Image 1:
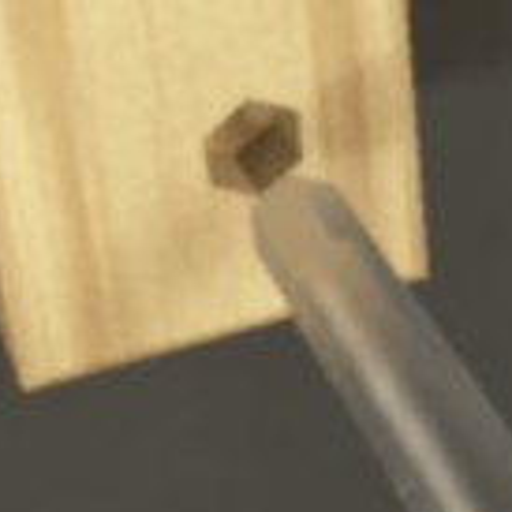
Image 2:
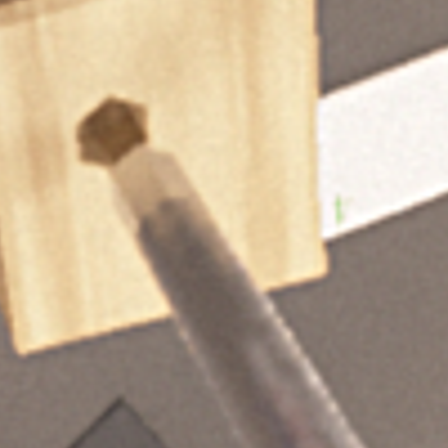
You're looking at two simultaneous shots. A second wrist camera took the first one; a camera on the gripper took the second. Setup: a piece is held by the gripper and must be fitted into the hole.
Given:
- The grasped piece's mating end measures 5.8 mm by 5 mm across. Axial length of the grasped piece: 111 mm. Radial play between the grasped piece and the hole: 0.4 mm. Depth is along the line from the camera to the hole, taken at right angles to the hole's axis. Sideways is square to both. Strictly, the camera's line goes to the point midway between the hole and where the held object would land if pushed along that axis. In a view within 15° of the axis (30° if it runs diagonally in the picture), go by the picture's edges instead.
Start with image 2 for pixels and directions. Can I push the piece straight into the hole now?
Yes. It's lined up and straight, so guide it straight in.
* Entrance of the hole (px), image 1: x=254, y=150
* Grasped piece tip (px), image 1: x=292, y=215
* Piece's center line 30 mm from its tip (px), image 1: x=452, y=460
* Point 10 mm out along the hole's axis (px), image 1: x=297, y=216
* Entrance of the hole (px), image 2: x=113, y=134
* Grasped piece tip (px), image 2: x=141, y=177
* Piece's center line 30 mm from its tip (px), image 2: x=252, y=365
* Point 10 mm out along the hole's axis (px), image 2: x=142, y=184
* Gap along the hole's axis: 9 mm
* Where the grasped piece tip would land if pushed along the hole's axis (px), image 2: x=113, y=130
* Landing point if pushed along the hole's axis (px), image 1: x=253, y=154
